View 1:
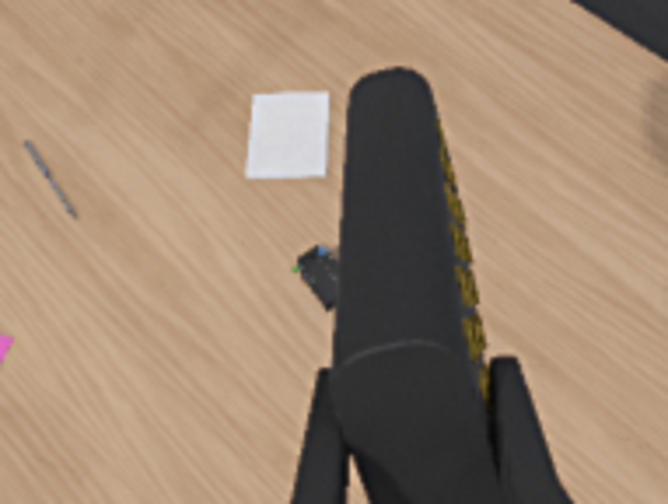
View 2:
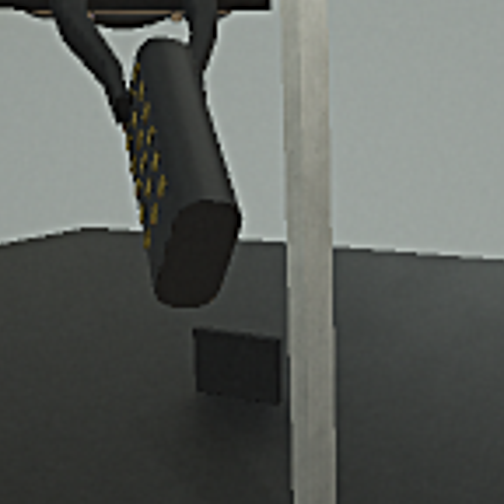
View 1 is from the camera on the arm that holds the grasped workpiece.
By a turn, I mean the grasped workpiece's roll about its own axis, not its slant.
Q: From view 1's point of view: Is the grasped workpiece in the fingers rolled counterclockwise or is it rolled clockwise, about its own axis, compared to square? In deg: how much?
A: 11° counterclockwise

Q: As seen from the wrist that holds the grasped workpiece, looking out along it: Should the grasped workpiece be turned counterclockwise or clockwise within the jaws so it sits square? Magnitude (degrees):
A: 11° clockwise

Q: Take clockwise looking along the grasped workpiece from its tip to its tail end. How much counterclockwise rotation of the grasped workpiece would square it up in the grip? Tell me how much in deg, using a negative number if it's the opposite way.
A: +11

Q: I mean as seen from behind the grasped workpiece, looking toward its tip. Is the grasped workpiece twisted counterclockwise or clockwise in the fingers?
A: Counterclockwise
